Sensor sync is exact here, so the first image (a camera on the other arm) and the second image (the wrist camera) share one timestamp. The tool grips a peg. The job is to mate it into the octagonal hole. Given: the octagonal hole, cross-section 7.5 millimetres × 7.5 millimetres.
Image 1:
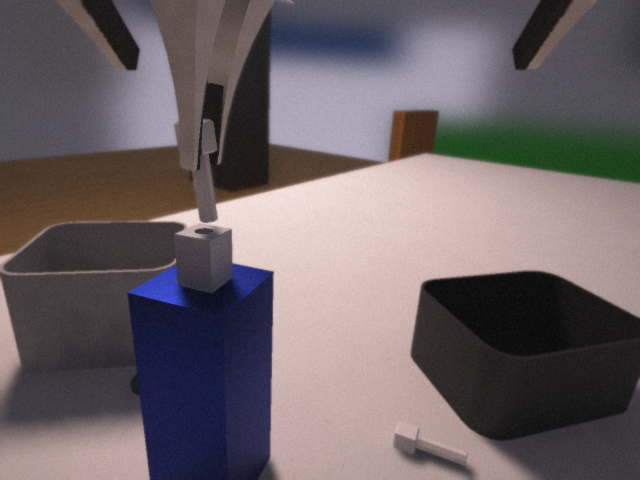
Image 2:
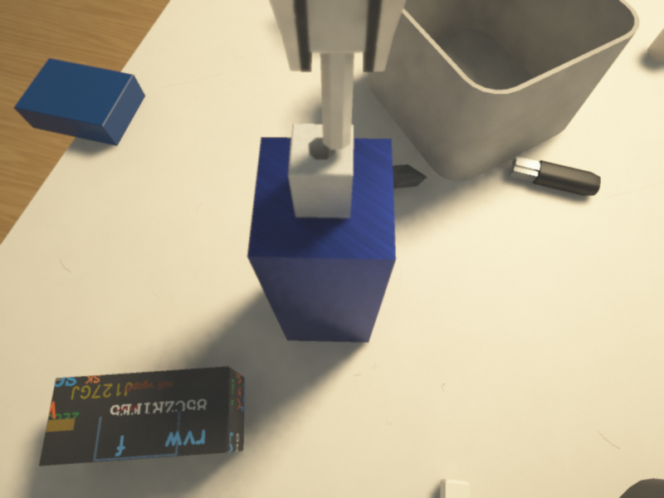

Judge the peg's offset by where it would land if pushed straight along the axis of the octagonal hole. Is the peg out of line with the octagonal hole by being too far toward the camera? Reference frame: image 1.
No
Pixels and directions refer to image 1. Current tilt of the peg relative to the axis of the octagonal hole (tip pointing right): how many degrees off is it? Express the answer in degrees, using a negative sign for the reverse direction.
6
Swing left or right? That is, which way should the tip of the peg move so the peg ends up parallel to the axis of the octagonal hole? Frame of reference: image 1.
left
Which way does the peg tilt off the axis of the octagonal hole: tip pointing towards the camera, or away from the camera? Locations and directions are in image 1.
towards
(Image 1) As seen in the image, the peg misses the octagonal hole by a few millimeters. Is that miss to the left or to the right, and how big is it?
To the right, 2.4 mm
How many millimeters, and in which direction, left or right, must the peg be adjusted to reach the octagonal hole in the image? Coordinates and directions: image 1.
2.4 mm, left
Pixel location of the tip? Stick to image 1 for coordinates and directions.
[209, 220]
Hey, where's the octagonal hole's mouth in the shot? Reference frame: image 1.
[203, 231]
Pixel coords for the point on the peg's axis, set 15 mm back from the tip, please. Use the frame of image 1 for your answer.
[203, 186]
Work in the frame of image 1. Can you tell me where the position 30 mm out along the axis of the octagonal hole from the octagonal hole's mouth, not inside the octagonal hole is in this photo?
[200, 160]
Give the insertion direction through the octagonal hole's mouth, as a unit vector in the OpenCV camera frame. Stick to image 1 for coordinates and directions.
[-0.06, 0.94, 0.35]
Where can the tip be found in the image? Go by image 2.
[336, 140]
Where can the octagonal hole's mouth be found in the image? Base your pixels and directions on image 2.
[321, 148]
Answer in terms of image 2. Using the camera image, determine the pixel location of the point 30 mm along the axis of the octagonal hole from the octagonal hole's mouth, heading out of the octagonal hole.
[317, 59]
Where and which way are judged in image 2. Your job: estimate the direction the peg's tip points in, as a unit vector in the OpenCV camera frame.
[0.01, 0.52, 0.85]
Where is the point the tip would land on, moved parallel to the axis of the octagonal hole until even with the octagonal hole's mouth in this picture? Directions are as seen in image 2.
[336, 148]
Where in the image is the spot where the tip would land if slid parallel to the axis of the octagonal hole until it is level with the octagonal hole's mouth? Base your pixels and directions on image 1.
[209, 228]
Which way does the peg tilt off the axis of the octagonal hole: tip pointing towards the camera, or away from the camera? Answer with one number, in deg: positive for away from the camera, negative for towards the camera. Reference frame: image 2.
-7
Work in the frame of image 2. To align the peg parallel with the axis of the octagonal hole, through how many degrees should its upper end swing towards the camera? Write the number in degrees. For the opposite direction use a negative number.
7
